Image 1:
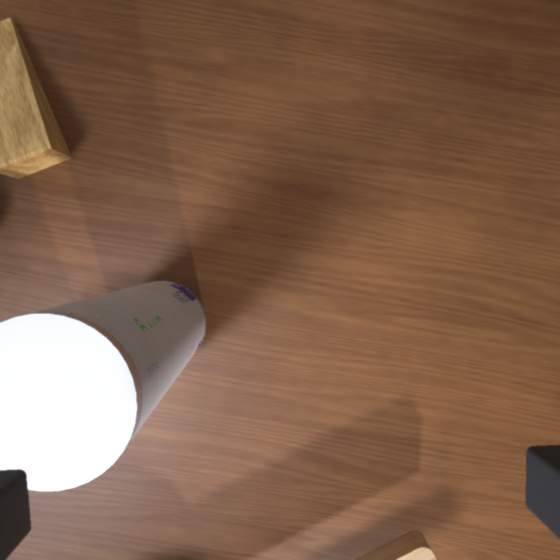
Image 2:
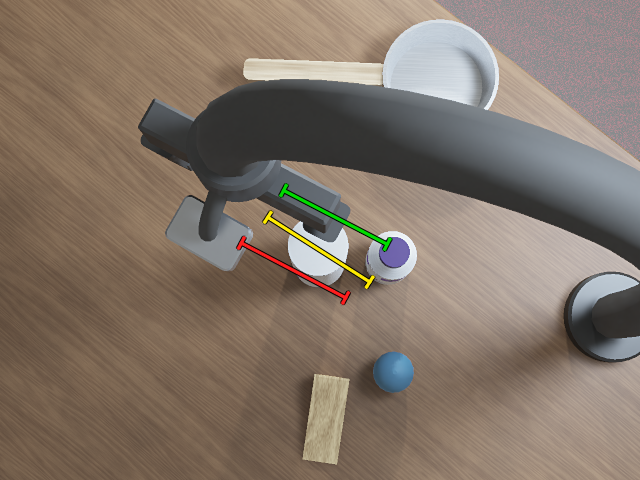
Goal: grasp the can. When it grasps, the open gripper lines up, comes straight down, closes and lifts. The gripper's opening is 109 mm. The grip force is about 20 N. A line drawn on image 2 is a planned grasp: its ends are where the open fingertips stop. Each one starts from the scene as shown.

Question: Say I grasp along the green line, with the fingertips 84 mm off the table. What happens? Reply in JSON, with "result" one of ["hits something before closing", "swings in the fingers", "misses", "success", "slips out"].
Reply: {"result": "hits something before closing"}

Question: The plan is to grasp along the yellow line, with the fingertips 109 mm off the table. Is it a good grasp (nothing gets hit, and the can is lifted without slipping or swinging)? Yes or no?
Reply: Yes
